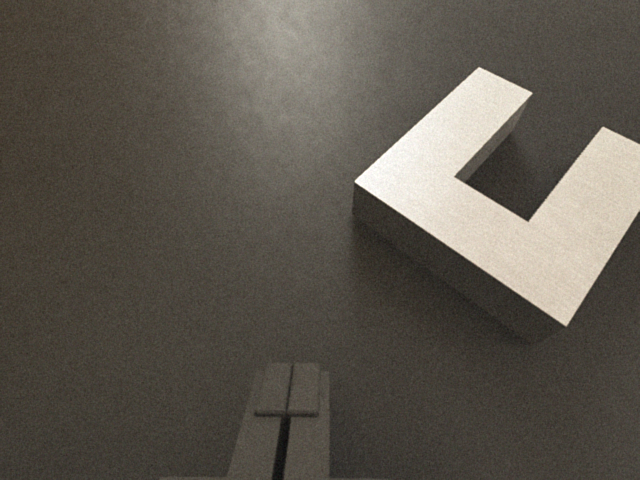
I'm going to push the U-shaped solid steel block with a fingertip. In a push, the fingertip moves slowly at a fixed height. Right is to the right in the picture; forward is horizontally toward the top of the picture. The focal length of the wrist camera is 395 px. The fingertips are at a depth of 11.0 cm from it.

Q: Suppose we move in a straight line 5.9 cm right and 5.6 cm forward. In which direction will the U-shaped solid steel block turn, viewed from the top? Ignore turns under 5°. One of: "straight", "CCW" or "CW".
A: straight
